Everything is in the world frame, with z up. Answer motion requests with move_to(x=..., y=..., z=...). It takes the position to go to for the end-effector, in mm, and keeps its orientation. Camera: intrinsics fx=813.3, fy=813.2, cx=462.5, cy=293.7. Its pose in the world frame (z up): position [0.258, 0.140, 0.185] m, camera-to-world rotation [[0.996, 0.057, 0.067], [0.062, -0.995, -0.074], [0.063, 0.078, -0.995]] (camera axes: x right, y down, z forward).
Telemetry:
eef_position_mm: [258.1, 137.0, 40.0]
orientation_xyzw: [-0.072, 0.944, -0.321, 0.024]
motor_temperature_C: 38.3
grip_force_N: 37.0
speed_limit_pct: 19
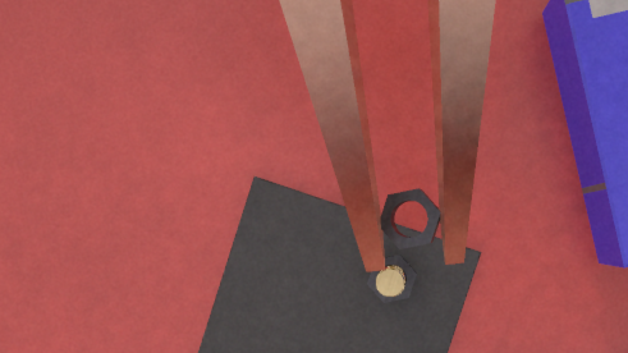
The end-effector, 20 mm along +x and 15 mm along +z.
move_to(x=278.1, y=137.0, z=55.0)

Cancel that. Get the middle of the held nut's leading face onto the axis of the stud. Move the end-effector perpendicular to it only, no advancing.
move_to(x=254.4, y=124.1, z=40.0)
